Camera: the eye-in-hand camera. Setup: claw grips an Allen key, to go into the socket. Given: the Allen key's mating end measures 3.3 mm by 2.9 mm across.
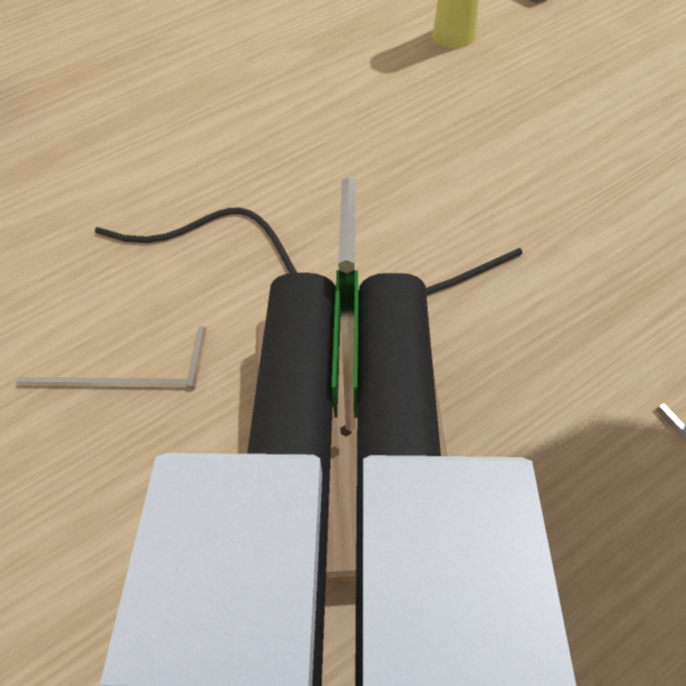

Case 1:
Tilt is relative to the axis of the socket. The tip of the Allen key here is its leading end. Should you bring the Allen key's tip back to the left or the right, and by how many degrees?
The right, 3°
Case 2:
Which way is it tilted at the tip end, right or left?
left
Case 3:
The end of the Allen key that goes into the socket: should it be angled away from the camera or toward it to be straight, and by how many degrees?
Away from the camera, 7°
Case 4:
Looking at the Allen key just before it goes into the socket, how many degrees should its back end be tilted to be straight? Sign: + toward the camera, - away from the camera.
+7°
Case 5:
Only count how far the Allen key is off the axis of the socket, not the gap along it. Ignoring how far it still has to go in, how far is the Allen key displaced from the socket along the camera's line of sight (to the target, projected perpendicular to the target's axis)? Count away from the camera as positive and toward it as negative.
-2.7 mm
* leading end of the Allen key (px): [350, 426]
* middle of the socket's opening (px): [345, 430]
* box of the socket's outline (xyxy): [340, 424, 351, 436]
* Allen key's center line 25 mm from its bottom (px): [349, 376]
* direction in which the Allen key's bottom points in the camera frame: [0.02, 0.60, 0.80]
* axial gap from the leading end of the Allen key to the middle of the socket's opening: 10.1 mm
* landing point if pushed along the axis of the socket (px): [352, 438]
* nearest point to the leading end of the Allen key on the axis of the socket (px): [343, 418]
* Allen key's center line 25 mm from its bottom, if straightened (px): [345, 388]
